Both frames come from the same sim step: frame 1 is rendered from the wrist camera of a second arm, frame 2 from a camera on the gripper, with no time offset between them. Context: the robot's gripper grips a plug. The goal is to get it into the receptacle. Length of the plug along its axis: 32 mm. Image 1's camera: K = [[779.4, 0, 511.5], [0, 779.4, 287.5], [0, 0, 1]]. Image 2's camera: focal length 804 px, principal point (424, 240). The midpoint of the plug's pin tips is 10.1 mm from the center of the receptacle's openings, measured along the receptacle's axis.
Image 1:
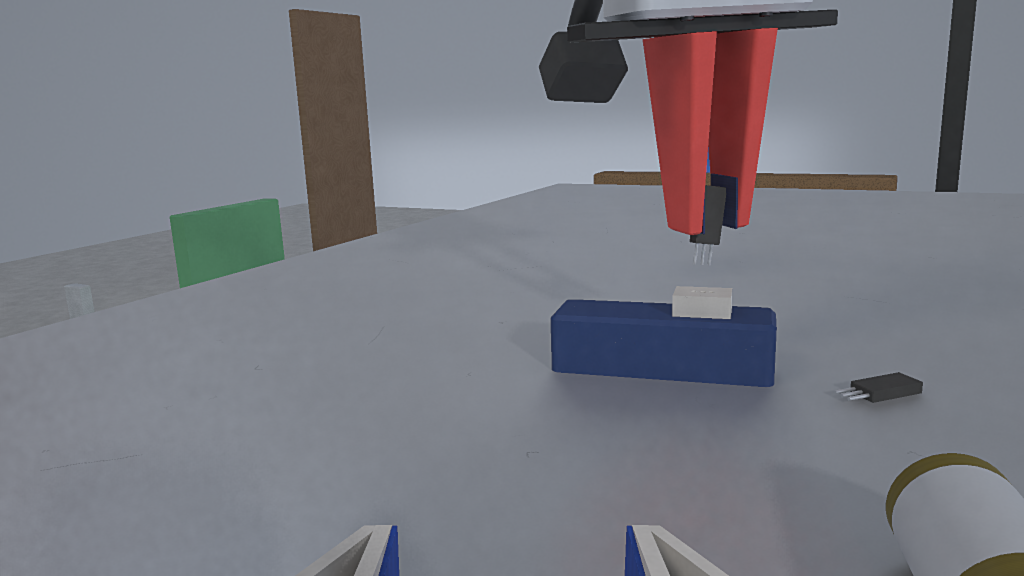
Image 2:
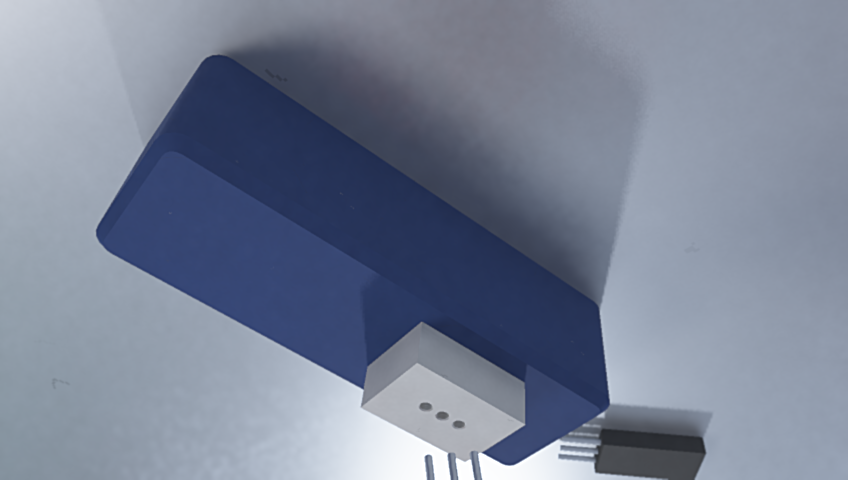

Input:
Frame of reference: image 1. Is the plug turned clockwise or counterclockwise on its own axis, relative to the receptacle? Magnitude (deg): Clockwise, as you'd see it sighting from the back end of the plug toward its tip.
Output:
counterclockwise, 38°
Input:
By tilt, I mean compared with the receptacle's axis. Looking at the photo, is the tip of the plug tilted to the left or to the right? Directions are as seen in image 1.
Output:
To the left.
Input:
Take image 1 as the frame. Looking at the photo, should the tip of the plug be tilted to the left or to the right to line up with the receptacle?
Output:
To the right.
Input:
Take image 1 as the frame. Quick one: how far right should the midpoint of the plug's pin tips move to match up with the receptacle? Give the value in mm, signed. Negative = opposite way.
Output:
0.7
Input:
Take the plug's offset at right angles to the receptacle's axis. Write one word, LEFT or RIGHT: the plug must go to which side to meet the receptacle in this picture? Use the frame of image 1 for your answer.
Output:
RIGHT
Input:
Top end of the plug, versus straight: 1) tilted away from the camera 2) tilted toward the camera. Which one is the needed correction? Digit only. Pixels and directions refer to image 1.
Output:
2
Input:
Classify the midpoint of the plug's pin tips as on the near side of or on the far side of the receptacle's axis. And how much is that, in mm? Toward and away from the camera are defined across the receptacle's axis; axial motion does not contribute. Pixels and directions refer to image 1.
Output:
far side, 4.4 mm
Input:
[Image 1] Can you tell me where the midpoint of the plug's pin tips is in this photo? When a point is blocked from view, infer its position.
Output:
(701, 264)
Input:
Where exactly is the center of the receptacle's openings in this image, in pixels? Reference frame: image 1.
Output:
(702, 291)
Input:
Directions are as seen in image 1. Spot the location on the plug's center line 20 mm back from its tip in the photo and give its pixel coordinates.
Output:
(708, 215)
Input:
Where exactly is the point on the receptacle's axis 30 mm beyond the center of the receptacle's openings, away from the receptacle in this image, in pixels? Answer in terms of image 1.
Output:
(704, 218)
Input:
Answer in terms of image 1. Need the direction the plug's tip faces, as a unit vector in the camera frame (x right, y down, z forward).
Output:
[-0.10, 0.99, 0.12]
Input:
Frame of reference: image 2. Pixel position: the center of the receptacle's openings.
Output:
(442, 416)
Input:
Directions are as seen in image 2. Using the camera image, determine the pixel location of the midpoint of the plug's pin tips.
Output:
(451, 455)
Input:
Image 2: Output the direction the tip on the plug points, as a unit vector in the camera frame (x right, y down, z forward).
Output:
[-0.09, -0.60, 0.79]
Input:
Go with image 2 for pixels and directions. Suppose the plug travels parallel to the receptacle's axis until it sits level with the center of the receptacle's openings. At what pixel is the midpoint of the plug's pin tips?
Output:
(454, 401)
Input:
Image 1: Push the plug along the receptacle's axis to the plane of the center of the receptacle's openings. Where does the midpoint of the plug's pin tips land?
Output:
(701, 289)
